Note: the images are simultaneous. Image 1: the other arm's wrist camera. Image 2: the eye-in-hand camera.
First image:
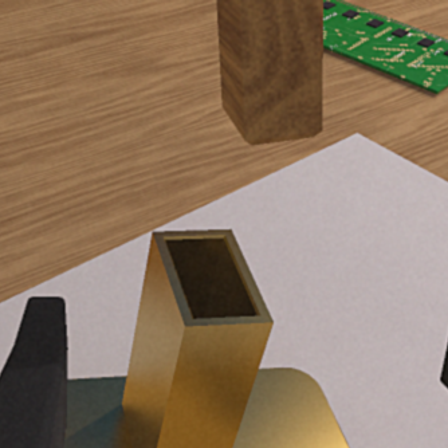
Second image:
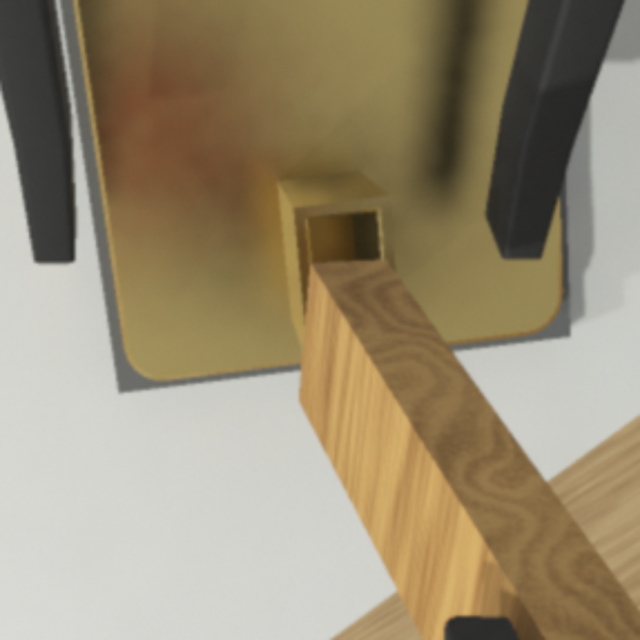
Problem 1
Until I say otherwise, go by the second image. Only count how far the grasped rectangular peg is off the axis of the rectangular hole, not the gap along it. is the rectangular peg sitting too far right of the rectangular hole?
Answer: no

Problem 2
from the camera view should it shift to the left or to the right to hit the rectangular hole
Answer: to the right

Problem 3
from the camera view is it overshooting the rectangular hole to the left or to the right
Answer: to the left

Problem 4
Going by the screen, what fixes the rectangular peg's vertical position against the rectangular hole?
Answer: Bring it higher

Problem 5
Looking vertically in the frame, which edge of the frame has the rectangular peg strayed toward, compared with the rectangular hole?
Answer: The bottom edge

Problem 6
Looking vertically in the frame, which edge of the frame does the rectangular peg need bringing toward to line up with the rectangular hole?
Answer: The top edge

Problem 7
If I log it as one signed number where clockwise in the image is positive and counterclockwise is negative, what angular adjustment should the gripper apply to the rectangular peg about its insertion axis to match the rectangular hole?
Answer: -8°

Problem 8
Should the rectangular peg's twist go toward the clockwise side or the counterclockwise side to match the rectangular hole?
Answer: counterclockwise

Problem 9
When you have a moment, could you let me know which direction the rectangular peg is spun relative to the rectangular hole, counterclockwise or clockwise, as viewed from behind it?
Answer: Clockwise

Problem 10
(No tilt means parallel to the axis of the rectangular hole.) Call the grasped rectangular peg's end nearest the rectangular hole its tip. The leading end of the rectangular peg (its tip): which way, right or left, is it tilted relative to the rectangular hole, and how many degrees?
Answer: Left, 11°

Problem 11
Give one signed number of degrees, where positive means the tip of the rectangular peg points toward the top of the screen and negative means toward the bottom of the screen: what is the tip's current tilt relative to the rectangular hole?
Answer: 16
